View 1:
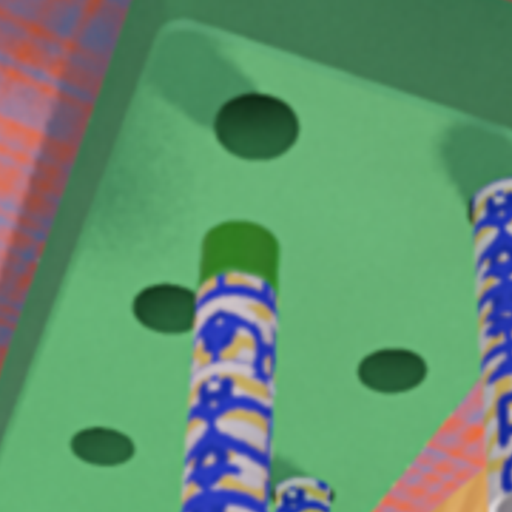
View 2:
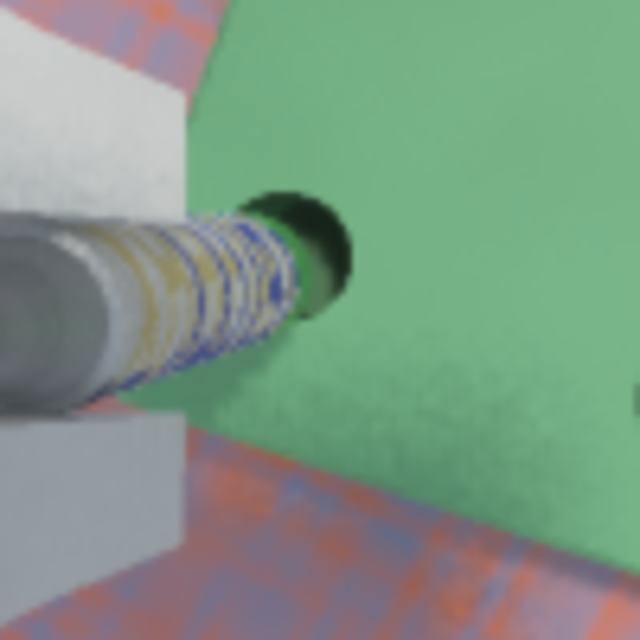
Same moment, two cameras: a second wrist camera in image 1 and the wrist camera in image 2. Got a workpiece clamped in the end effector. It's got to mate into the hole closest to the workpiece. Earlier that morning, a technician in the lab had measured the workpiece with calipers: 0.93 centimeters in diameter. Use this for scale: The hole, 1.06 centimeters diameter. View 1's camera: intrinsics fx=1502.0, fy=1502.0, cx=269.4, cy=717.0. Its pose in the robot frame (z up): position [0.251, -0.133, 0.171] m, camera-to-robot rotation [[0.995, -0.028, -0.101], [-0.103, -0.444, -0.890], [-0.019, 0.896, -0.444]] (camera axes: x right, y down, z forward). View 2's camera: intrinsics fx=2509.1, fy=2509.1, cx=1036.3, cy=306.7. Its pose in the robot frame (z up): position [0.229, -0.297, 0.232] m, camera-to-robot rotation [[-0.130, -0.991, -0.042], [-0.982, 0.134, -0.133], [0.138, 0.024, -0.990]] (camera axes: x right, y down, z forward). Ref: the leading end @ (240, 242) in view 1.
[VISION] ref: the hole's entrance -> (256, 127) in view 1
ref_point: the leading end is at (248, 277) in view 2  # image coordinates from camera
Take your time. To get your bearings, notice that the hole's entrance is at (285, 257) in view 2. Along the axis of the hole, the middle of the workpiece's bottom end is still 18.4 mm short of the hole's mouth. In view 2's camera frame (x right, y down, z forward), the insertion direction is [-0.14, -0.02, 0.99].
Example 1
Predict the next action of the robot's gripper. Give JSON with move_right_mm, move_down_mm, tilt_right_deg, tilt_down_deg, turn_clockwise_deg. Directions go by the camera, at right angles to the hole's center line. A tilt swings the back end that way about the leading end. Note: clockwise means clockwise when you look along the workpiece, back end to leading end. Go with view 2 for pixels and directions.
{"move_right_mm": -0.2, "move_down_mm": -1.4, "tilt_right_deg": -1, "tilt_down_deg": -1, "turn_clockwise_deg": 0}
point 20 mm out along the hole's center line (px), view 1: (252, 251)
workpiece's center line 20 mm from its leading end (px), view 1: (232, 380)
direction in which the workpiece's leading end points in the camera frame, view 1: [0.04, -0.90, 0.43]
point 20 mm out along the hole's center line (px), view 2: (241, 258)
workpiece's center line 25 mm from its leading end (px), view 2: (187, 289)
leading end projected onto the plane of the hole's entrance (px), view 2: (288, 274)
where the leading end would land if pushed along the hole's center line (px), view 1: (245, 128)
